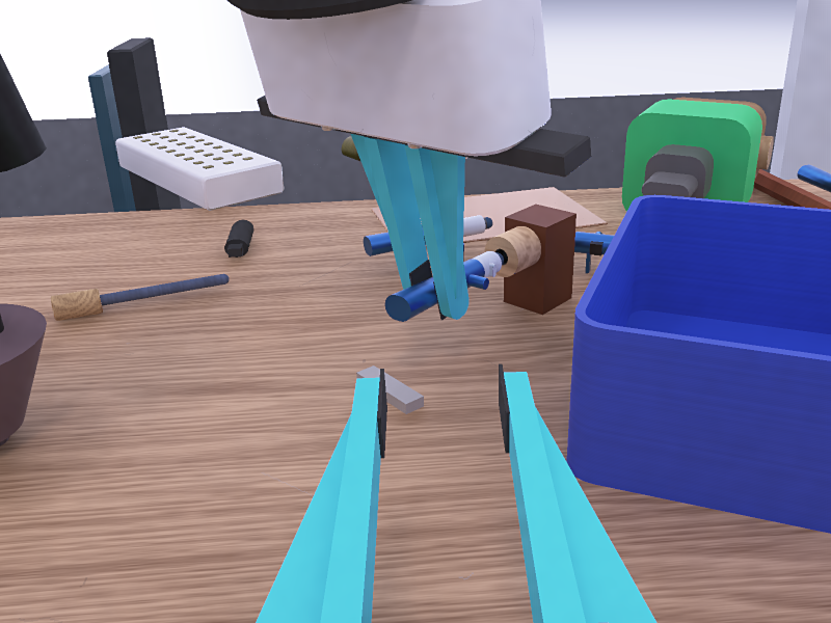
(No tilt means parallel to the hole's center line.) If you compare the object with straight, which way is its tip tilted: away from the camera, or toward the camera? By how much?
Away from the camera, 8 degrees

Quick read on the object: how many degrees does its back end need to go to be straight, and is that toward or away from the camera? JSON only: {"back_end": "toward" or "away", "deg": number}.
{"back_end": "away", "deg": 8}

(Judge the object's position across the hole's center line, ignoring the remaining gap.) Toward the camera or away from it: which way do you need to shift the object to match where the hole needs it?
Away

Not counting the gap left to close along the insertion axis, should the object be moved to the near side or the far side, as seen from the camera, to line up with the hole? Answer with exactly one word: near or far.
far
